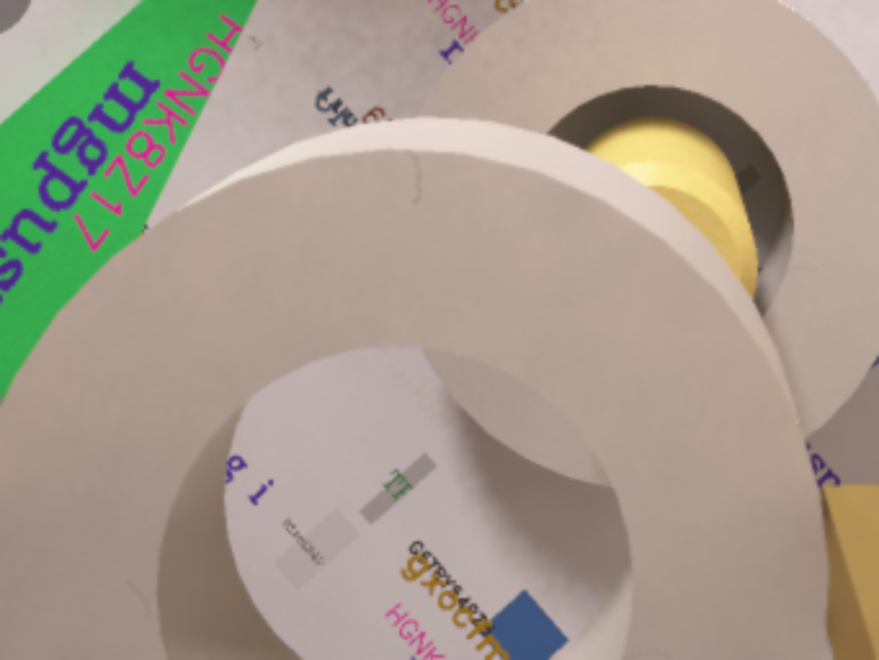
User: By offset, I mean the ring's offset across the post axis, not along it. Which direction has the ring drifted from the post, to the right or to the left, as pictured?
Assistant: It has drifted to the left.

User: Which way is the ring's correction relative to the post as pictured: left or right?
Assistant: Right

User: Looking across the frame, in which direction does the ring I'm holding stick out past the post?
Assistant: To the left.

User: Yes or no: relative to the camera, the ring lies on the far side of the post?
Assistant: Yes
